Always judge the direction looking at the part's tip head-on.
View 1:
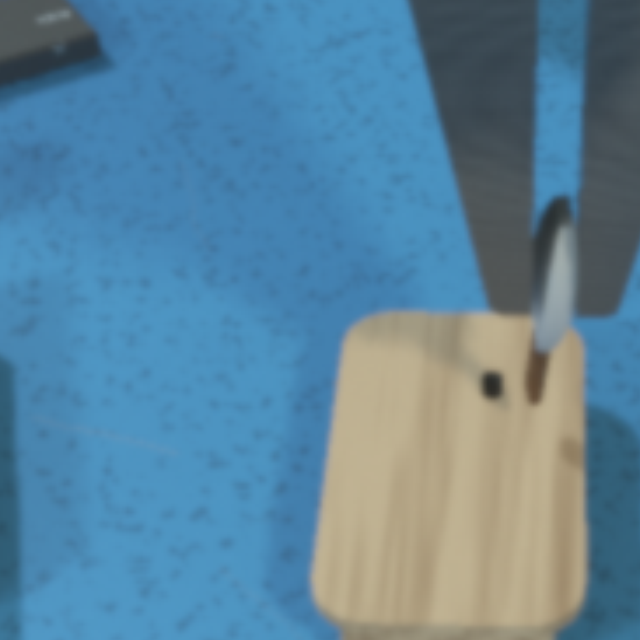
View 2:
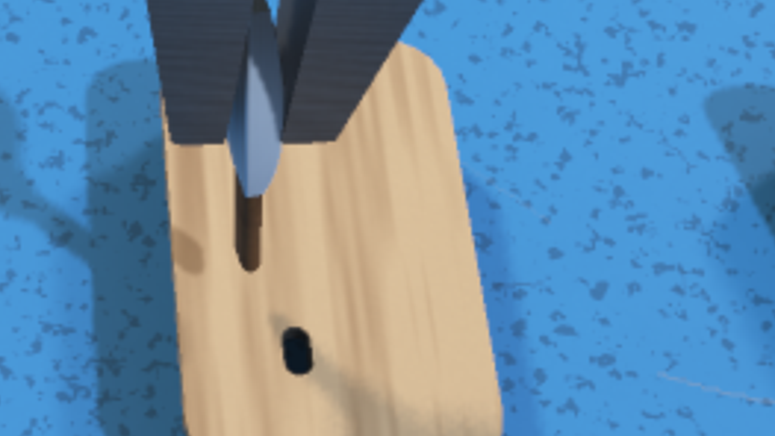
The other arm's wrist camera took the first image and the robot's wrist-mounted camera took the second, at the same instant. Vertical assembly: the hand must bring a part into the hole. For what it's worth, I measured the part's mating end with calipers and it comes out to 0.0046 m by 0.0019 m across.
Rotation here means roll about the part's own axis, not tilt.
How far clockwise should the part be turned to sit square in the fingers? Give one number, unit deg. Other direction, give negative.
-9.6
